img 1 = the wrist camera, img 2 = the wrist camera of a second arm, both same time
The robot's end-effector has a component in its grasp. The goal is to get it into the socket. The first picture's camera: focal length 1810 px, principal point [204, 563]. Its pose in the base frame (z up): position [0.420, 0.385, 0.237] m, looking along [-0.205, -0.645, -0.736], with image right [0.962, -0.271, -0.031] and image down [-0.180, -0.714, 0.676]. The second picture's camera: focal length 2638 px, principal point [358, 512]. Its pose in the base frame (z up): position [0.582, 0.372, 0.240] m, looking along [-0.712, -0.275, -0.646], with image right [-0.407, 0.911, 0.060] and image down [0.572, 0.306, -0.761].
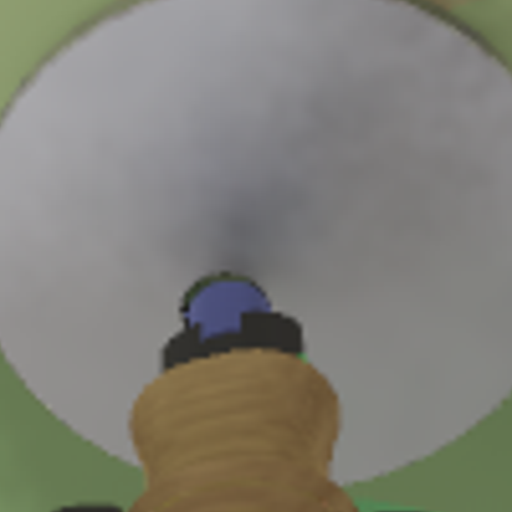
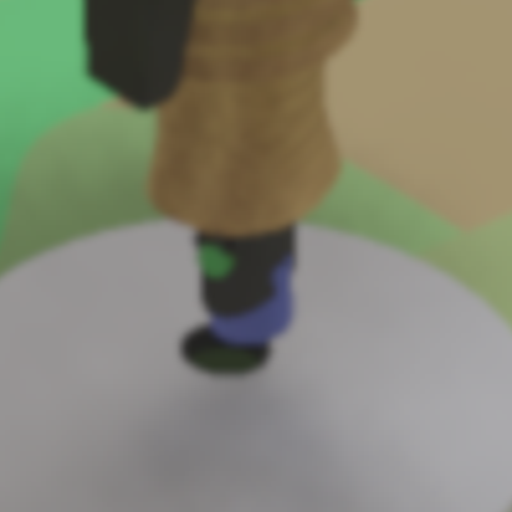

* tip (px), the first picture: [229, 313]
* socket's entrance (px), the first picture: [225, 310]
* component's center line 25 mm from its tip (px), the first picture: [238, 481]
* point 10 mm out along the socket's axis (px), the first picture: [223, 367]
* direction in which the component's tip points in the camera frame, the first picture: [-0.02, -0.71, 0.70]
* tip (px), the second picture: [251, 319]
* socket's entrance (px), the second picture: [225, 348]
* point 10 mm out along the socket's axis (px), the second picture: [228, 267]
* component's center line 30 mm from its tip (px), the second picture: [238, 56]
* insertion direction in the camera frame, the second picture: [-0.06, 0.76, 0.65]
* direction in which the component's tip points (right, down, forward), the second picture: [0.01, 0.76, 0.65]
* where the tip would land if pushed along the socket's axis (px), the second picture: [249, 365]
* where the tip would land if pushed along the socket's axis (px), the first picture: [230, 281]
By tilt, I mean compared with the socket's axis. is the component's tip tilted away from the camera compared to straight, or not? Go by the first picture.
no
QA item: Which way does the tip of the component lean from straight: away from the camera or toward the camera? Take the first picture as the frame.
The tip leans 3° toward the camera.
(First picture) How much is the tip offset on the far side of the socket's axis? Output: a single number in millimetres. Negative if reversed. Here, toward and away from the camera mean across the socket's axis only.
-3.7
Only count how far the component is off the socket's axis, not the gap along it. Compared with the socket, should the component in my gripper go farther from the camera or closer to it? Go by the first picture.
It should go farther from the camera.
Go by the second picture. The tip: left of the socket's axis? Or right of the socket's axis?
right
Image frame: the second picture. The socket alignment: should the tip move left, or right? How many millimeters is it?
left, 2.5 mm
